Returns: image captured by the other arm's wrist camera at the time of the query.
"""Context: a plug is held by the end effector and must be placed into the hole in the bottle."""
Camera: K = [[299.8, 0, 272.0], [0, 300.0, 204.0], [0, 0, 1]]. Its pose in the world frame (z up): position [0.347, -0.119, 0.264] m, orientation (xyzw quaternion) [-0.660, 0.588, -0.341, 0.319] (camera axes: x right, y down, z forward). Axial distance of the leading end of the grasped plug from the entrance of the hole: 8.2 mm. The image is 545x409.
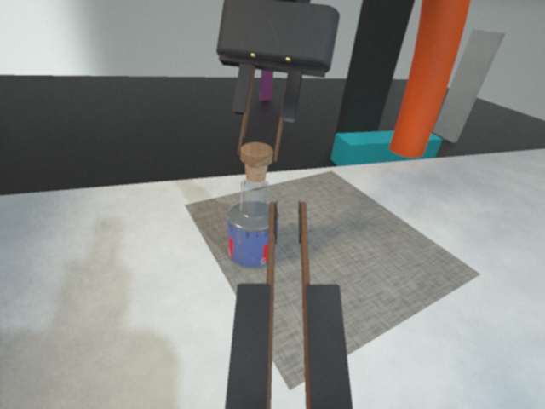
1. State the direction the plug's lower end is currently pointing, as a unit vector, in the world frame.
[0.00, 0.00, -1.00]
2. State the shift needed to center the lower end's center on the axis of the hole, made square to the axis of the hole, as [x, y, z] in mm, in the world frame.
[0.0, 0.3, 0.0]
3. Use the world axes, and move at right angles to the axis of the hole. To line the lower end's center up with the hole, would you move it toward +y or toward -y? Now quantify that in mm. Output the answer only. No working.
0.3 mm +y
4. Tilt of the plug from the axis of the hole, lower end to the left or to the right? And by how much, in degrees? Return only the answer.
0°
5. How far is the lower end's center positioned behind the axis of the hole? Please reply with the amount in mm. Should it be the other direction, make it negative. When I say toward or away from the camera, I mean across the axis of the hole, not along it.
0.0
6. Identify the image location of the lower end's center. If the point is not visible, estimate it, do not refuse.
(255, 177)
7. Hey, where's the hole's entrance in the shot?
(255, 184)
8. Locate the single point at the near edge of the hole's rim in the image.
(254, 190)
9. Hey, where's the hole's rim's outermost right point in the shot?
(266, 184)
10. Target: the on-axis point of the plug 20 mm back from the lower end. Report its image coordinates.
(256, 160)
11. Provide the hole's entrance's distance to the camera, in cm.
32.3 cm
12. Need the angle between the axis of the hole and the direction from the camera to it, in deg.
59
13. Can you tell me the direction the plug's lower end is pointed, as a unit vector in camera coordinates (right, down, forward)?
[-0.07, 0.82, 0.56]
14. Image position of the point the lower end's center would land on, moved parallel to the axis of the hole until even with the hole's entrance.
(255, 184)
